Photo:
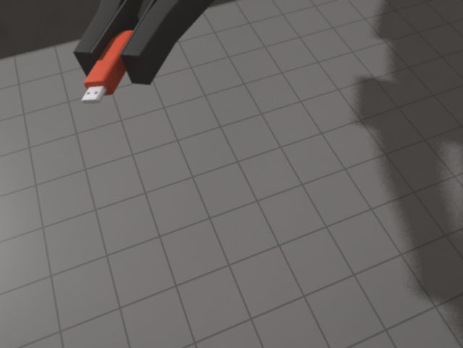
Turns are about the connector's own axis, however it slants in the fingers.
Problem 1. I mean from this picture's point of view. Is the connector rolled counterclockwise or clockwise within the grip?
Counterclockwise
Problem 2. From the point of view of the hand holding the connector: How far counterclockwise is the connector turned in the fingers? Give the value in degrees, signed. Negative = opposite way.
-11
